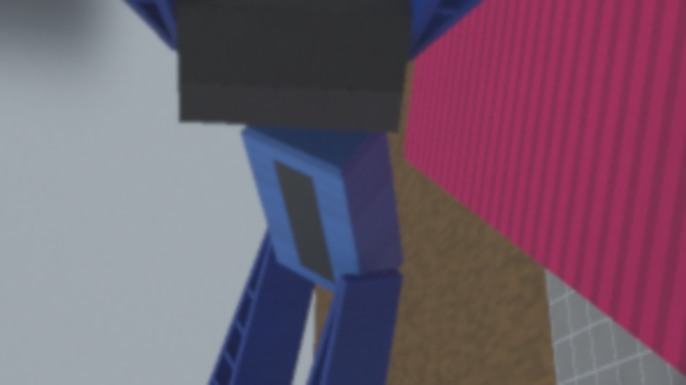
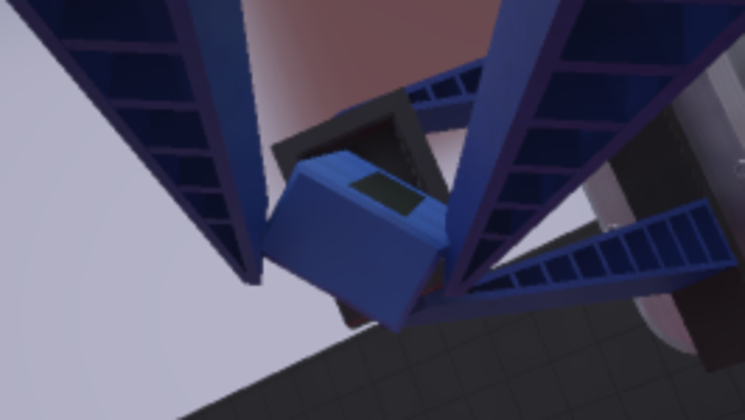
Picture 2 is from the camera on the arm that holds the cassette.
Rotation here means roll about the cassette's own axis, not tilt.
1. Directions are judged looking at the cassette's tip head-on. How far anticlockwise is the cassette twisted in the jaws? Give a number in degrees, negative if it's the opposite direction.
25
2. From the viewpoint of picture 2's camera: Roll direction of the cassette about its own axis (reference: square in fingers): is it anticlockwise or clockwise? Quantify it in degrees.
Clockwise, 25°
